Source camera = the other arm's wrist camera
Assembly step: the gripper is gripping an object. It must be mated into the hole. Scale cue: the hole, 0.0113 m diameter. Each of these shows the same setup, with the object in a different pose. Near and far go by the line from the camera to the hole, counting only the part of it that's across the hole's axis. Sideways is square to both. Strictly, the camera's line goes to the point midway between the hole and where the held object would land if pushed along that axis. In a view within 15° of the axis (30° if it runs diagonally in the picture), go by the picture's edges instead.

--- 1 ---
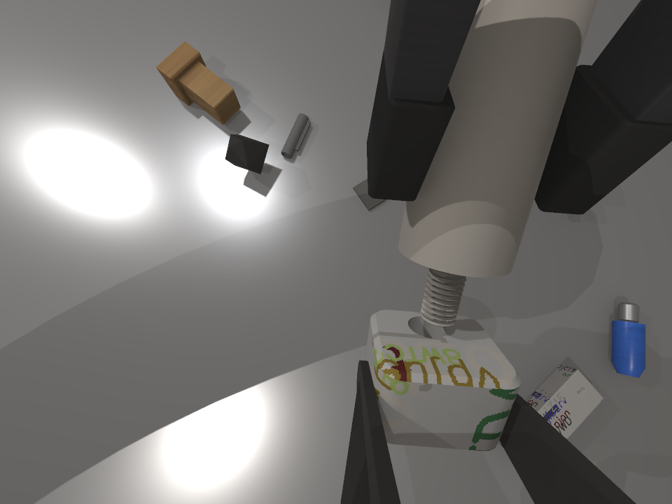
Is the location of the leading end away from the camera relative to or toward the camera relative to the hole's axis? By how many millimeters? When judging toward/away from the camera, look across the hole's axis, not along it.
Toward, 2 mm
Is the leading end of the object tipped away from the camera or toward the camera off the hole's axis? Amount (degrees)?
0°
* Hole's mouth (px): [426, 326]
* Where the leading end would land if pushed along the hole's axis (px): [433, 332]
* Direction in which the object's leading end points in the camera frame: [-0.08, 0.94, 0.35]

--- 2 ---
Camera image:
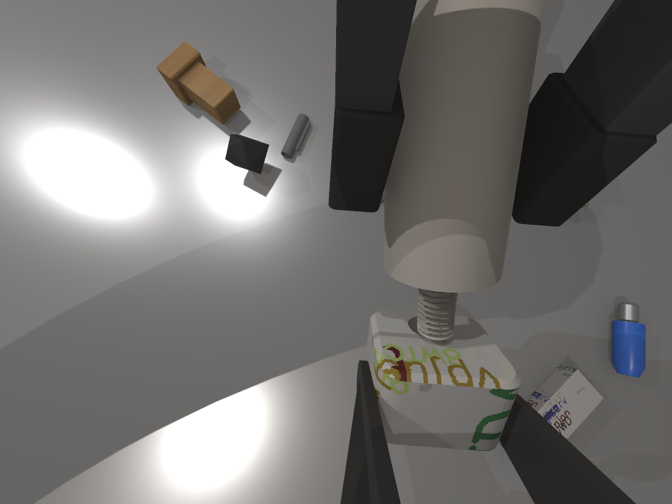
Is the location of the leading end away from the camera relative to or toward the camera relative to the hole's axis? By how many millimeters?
Toward, 5 mm
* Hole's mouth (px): [426, 326]
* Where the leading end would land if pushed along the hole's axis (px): [432, 338]
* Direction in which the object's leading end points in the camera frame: [0.06, 0.94, 0.34]

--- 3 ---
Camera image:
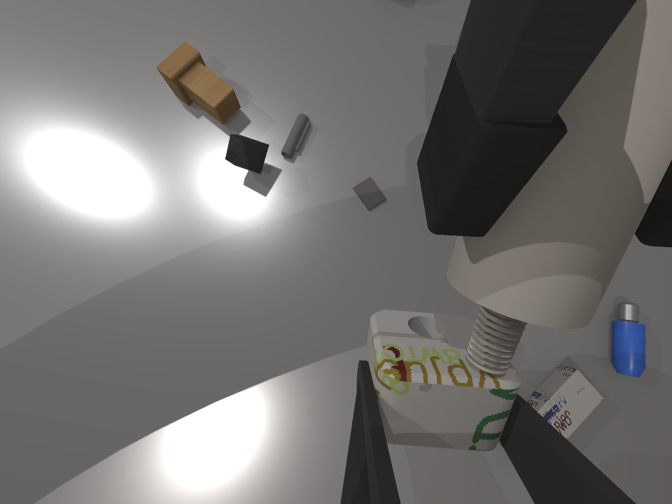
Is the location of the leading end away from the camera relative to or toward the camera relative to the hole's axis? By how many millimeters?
Toward, 10 mm
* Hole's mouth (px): [426, 326]
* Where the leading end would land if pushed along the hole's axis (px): [483, 367]
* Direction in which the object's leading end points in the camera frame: [-0.12, 0.93, 0.35]

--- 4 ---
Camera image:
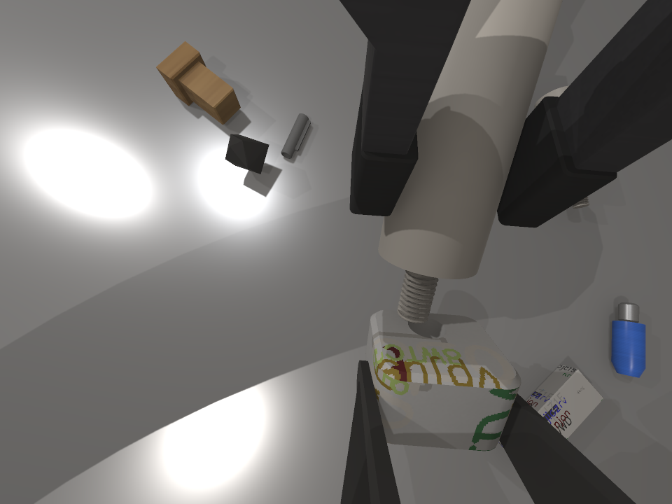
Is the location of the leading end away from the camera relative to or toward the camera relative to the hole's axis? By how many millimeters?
Away, 3 mm
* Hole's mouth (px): [426, 326]
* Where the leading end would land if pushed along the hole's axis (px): [411, 317]
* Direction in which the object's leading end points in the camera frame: [-0.11, 0.93, 0.35]

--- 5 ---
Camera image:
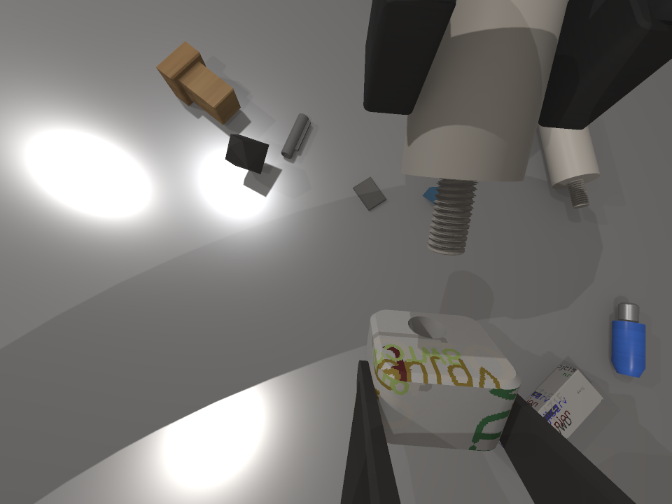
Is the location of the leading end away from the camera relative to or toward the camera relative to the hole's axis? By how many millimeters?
0 mm
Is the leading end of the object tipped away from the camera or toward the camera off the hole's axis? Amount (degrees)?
0°
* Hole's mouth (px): [426, 326]
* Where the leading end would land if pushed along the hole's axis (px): [428, 326]
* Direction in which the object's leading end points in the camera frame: [-0.04, 0.94, 0.33]

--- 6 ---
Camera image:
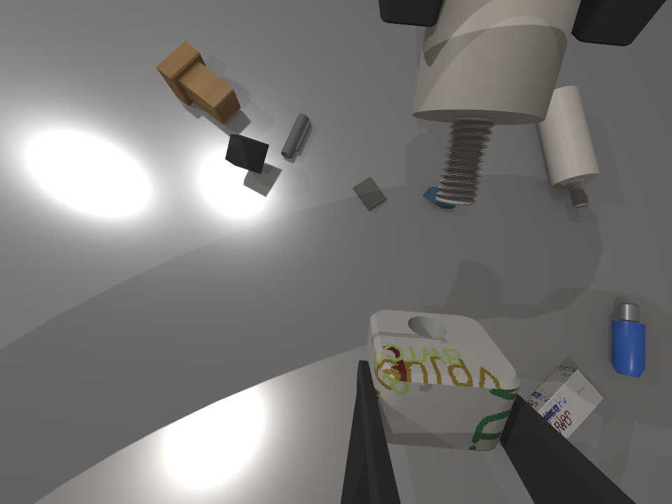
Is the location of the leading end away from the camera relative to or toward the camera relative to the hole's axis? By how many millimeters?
0 mm
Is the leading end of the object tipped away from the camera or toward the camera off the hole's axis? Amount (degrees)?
0°
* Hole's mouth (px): [426, 326]
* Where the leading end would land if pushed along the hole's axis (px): [426, 326]
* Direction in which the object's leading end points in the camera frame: [-0.08, 0.94, 0.35]

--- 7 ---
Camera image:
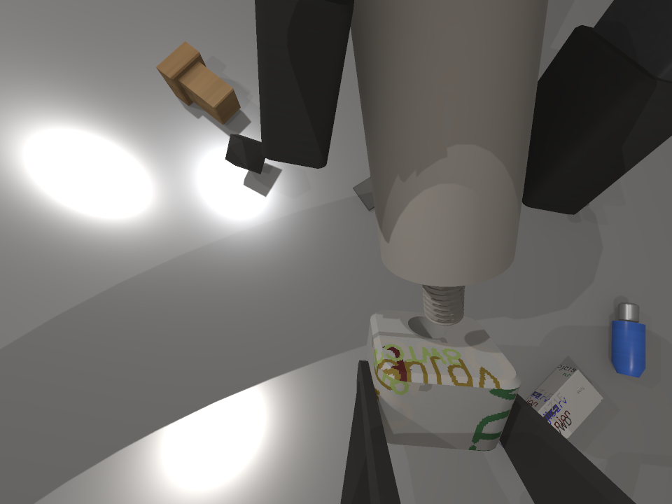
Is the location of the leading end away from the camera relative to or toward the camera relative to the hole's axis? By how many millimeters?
Toward, 8 mm
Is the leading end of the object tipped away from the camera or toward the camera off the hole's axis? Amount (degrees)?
Away, 15°
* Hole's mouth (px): [426, 326]
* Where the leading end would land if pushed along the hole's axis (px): [435, 346]
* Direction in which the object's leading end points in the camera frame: [0.19, 0.85, 0.48]

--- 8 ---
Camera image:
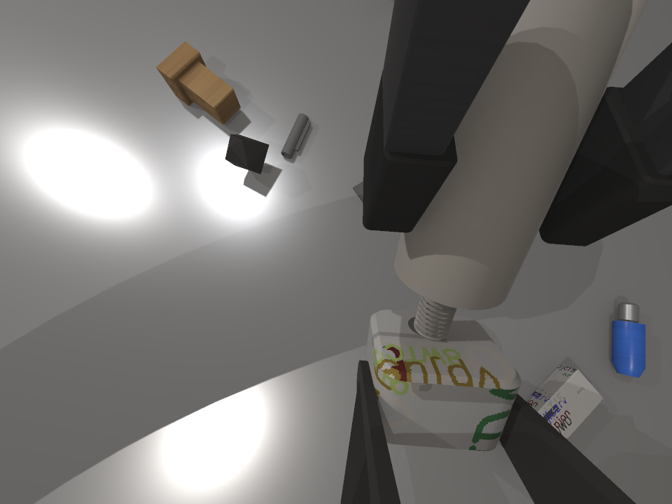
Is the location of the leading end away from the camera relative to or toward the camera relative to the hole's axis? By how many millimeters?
Toward, 2 mm
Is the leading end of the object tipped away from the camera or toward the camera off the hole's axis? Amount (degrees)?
Away, 9°
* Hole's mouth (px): [426, 326]
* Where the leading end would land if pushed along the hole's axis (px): [429, 331]
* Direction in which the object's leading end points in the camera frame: [-0.08, 0.86, 0.50]
